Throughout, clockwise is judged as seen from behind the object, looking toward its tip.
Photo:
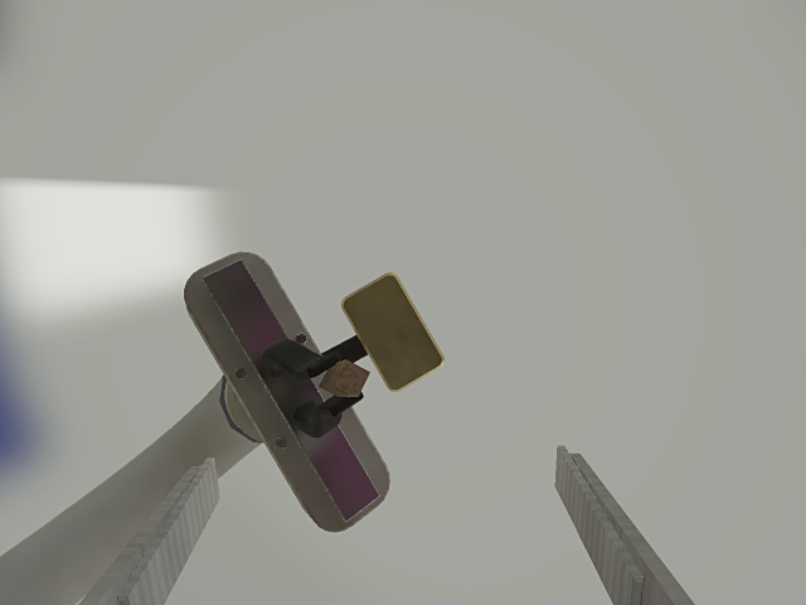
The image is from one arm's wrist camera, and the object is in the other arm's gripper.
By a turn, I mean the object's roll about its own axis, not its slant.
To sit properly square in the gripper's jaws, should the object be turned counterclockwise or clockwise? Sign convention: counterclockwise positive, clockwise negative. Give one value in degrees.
32

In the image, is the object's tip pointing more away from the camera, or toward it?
toward
